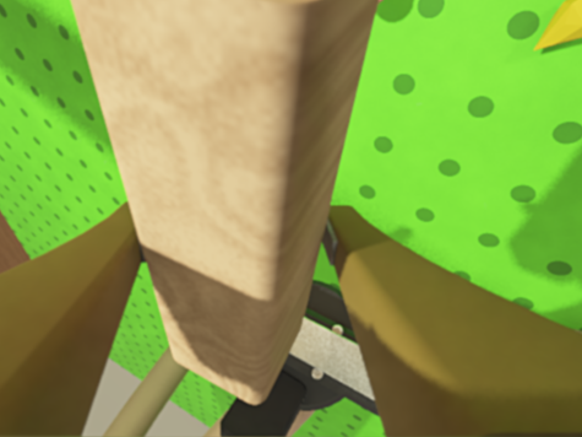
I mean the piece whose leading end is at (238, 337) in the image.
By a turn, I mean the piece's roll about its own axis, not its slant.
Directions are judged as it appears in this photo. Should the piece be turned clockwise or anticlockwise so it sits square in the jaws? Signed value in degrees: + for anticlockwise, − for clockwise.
29
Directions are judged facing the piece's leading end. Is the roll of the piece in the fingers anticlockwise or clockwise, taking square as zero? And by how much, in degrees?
Anticlockwise, 29°
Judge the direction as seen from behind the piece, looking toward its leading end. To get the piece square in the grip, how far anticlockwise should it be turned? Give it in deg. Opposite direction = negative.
29
